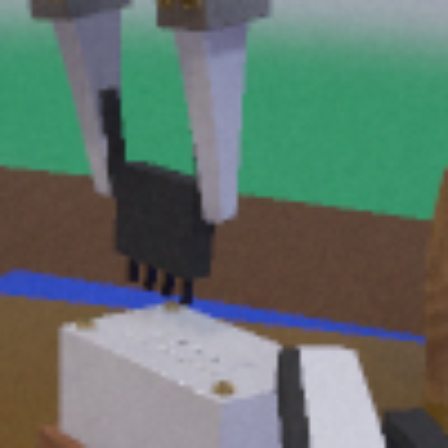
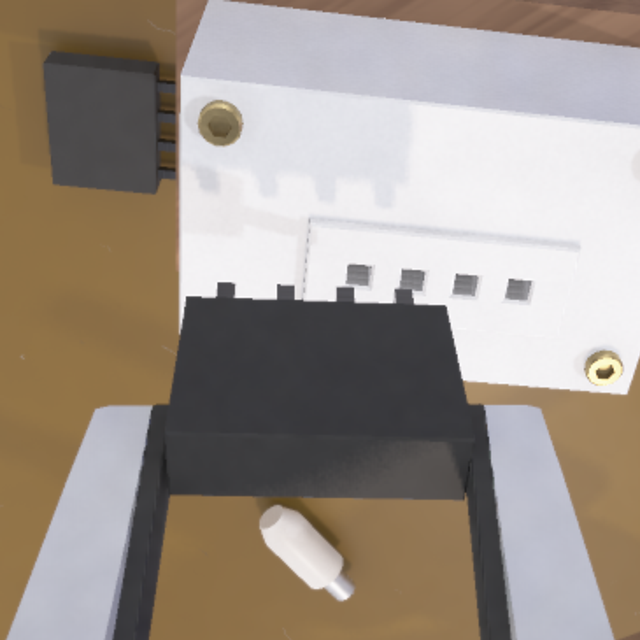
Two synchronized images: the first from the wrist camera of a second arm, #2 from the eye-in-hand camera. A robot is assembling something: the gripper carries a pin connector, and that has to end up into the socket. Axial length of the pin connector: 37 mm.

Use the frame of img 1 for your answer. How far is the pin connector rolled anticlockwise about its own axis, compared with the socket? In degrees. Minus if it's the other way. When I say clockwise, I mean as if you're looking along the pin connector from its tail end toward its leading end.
2
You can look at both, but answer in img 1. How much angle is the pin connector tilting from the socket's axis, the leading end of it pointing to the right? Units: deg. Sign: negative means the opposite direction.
-2
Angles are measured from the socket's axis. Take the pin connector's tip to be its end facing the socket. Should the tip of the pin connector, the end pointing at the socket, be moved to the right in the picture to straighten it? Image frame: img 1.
Yes
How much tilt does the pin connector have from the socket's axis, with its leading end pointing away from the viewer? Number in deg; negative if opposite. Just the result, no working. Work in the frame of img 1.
2
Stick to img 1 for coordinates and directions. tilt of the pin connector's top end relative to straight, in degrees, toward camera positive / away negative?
+2°
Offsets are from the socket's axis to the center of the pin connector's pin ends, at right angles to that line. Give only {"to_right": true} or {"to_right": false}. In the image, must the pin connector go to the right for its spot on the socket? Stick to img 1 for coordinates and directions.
{"to_right": true}
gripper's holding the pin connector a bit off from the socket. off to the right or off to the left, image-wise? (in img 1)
to the left
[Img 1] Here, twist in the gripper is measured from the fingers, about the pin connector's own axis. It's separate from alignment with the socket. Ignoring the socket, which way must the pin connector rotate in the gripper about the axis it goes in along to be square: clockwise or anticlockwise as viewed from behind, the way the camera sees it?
anticlockwise
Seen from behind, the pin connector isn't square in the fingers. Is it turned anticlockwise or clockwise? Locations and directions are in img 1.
clockwise
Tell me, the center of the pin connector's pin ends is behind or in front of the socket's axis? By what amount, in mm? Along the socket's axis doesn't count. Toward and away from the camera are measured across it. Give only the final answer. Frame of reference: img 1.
16 mm behind
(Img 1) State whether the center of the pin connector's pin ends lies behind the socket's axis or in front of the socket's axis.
Behind
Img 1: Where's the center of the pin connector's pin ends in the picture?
(158, 292)
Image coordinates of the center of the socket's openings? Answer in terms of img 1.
(189, 345)
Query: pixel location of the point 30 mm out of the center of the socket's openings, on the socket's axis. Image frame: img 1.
(194, 244)
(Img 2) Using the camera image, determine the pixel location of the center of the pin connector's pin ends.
(315, 293)
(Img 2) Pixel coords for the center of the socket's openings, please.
(439, 284)
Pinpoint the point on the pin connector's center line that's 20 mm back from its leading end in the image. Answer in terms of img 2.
(317, 379)
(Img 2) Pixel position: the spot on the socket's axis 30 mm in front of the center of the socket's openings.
(455, 406)
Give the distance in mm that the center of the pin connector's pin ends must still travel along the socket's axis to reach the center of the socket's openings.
11 mm
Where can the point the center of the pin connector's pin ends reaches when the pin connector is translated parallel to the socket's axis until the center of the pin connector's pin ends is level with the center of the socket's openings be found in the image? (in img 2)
(317, 255)
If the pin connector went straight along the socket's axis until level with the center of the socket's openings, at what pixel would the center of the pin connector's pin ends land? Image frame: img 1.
(156, 326)
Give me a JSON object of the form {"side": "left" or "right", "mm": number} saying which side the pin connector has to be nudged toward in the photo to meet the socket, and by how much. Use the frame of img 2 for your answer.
{"side": "right", "mm": 18}
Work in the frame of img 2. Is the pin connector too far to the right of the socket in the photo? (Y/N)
N
